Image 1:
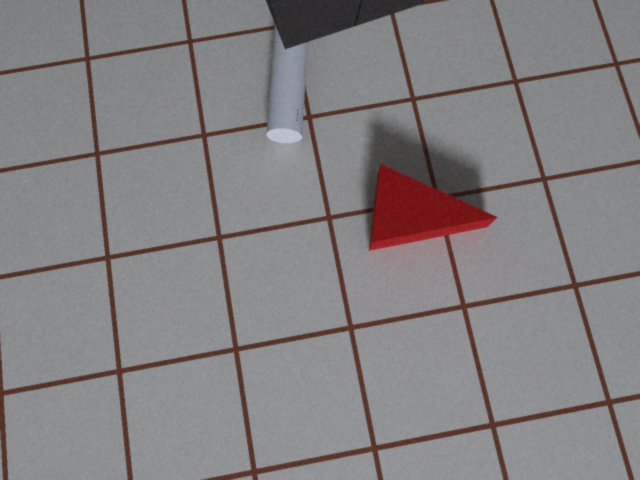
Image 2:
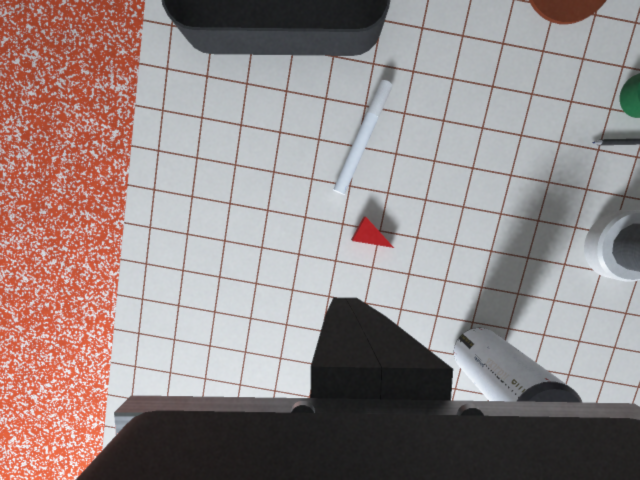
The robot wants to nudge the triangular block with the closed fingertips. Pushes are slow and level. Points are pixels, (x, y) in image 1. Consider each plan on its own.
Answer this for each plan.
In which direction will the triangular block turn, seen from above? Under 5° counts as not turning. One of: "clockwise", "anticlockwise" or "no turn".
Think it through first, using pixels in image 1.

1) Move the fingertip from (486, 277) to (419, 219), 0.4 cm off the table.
Center of mass: (413, 212)
Looking along the push, its line passes 0.1 cm right of the center of mass.
The fingertip meets that side 35° from head-on, so it slides along it, and the force ends up right of the center of mass.
That turns it counterclockwise.
Answer: anticlockwise

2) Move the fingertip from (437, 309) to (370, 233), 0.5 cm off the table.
Center of mass: (413, 212)
Looking along the push, its line passes 2.0 cm left of the center of mass.
Pushing on the left turns it clockwise.
Answer: clockwise

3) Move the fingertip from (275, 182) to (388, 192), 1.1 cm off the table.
Center of mass: (413, 212)
Looking along the push, its line passes 0.7 cm left of the center of mass.
Pushing on the left turns it clockwise.
Answer: clockwise

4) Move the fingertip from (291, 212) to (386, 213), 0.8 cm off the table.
Center of mass: (413, 212)
The line of the push goes through the center of mass.
That leaves almost no lever to turn it.
Answer: no turn

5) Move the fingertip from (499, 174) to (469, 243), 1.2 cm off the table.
Center of mass: (413, 212)
Looking along the push, its line passes 2.6 cm left of the center of mass.
Pushing on the left turns it clockwise.
Answer: clockwise
